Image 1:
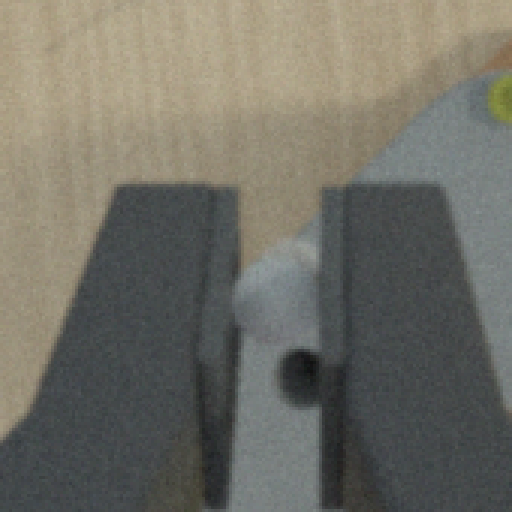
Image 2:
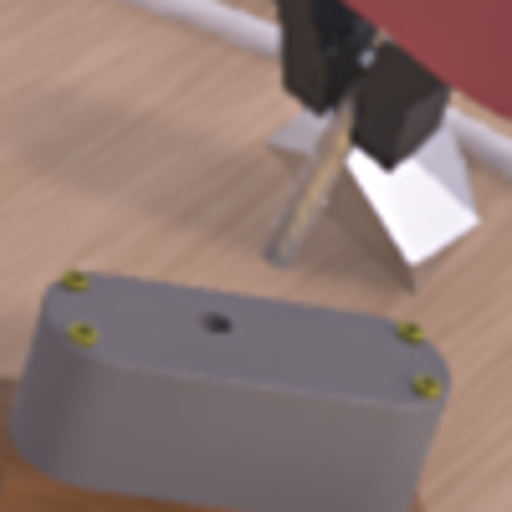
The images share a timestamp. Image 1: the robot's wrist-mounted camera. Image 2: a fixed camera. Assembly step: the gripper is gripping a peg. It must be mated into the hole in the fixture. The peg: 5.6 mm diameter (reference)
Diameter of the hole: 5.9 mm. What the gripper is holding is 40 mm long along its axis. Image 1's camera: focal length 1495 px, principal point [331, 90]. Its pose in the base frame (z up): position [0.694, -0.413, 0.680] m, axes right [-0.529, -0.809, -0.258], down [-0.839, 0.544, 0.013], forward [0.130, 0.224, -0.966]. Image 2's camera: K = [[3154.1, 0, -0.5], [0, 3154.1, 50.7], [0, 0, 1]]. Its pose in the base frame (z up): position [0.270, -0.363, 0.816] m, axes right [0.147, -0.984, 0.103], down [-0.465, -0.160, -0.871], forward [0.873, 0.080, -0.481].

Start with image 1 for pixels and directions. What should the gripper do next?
Tilt the peg's tail end 10° left, pivoting on its leading end. Move the peg 1.0 mm left and 11.0 mm down in the image. Then guide it straight in.
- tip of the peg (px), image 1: [292, 269]
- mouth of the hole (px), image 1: [301, 379]
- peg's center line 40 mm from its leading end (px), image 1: [276, 301]
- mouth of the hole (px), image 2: [214, 323]
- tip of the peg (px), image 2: [274, 256]
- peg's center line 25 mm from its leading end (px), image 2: [337, 139]
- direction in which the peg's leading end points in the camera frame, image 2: [-0.34, 0.76, 0.55]
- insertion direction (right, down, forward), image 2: [-0.22, 0.86, 0.47]
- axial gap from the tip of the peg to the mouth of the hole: 9.5 mm
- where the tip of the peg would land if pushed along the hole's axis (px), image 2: [259, 305]
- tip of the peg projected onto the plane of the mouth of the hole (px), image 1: [312, 264]
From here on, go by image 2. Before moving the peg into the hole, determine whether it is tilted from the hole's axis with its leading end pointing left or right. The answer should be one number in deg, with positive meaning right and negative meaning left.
-9
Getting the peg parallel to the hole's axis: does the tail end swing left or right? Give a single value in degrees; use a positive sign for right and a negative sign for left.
-9
